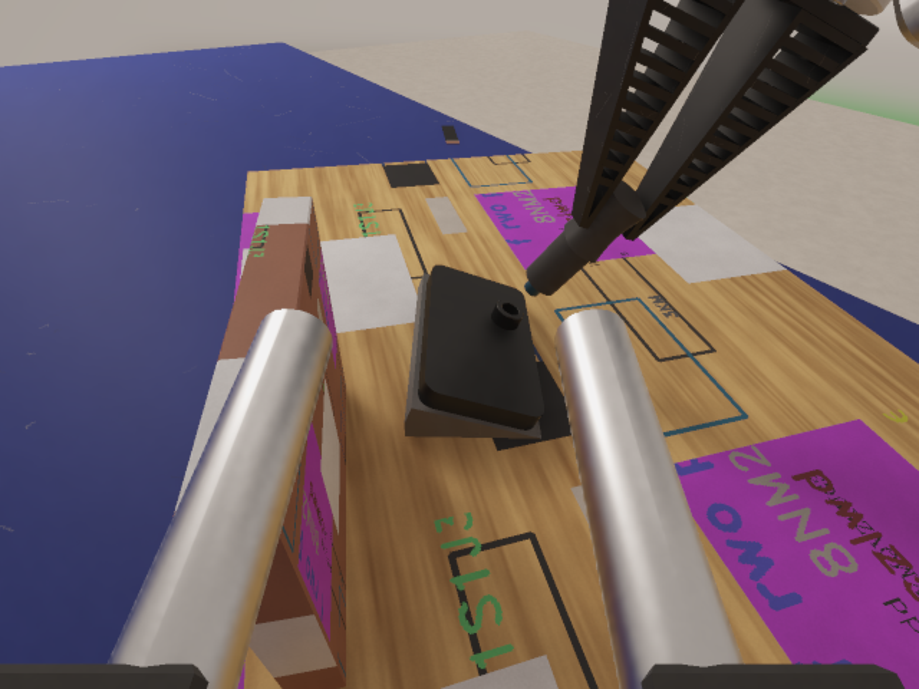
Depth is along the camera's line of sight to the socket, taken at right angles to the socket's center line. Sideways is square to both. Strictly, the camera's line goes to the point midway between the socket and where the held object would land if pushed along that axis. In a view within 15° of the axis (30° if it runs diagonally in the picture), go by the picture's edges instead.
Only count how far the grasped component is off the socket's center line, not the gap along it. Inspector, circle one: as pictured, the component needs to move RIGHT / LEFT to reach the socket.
Left

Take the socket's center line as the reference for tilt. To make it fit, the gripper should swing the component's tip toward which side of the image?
Right

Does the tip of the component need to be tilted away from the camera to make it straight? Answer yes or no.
no

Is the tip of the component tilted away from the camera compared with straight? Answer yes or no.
yes

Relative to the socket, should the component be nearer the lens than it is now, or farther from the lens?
Nearer
